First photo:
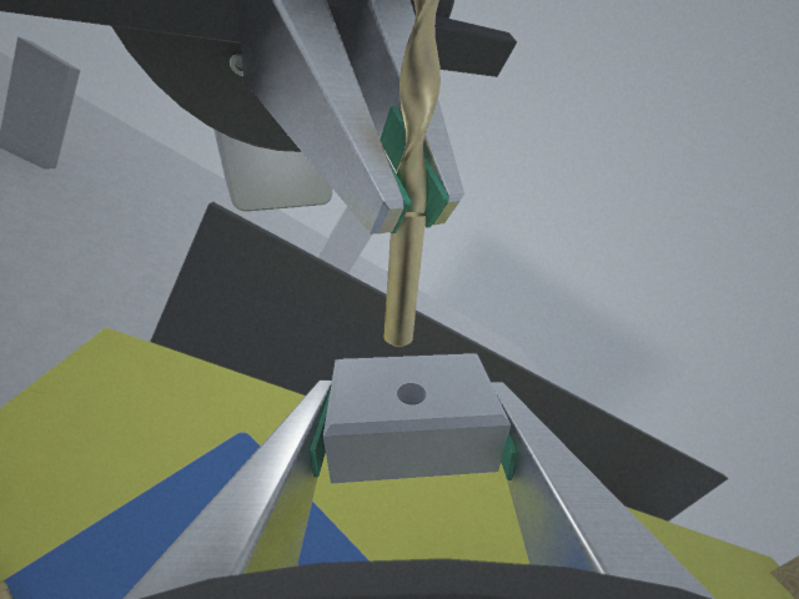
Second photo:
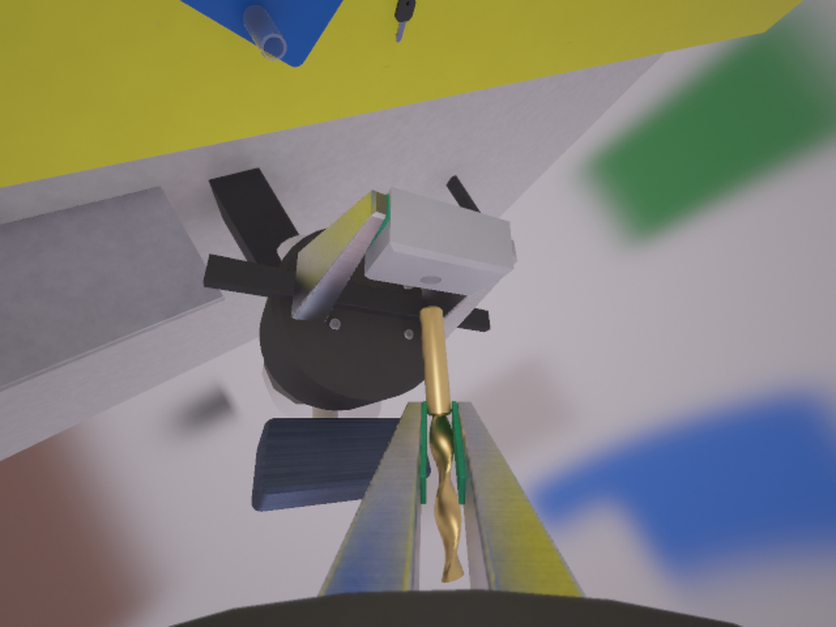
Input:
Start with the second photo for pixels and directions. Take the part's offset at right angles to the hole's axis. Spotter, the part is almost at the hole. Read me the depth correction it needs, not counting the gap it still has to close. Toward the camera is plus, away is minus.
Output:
-6.2 mm
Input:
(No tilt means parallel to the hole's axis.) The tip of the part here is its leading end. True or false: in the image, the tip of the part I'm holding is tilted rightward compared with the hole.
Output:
False
